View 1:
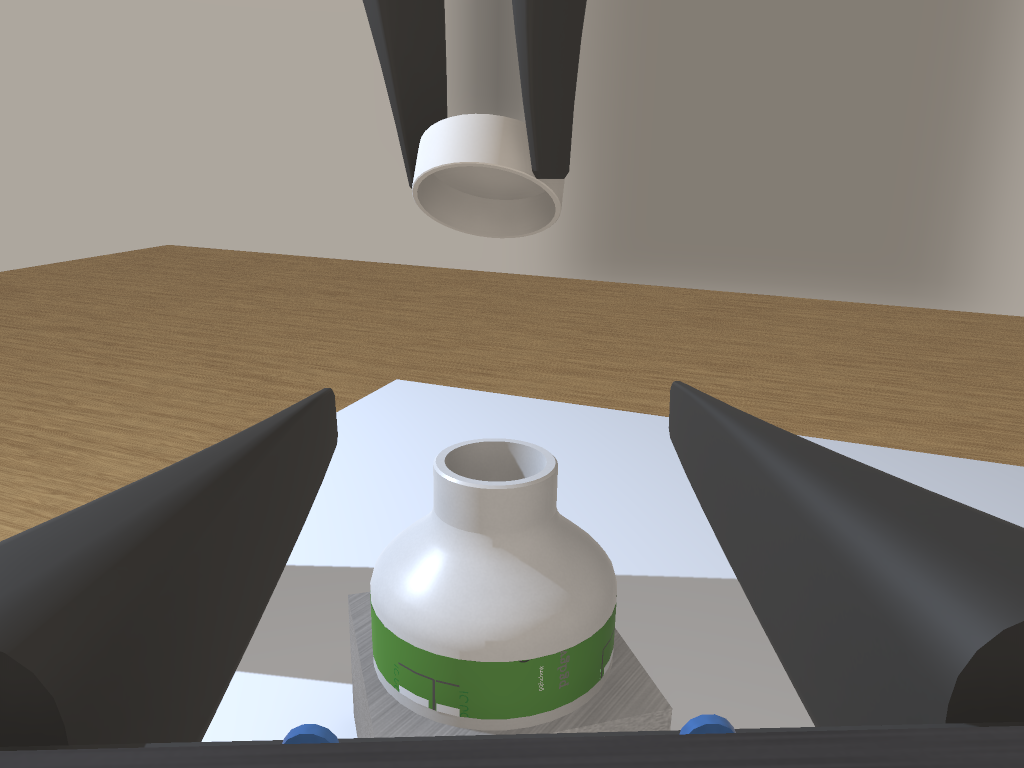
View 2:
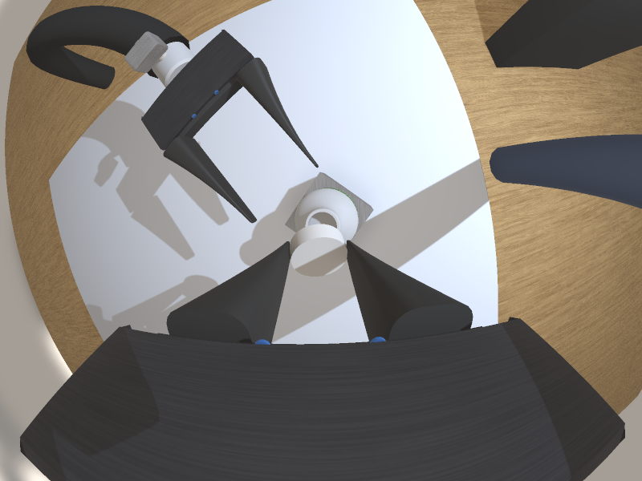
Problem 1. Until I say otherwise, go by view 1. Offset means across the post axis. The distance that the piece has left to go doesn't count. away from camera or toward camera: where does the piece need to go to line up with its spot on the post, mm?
toward camera, 3.3 mm
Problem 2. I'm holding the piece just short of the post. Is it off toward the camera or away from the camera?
It's off away from the camera.
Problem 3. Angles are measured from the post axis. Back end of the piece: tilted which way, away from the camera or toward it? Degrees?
Away from the camera, 33.3°
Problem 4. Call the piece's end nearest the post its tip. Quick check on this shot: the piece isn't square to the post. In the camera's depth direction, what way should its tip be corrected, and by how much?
Away from the camera, 33.3°
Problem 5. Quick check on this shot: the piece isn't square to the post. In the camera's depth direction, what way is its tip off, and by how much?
Toward the camera, 33.3°
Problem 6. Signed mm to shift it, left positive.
-3.7 mm
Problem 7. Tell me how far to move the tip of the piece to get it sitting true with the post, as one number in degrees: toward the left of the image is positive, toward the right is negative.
-6.5°
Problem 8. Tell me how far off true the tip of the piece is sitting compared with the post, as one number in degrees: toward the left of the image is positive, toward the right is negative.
6.5°
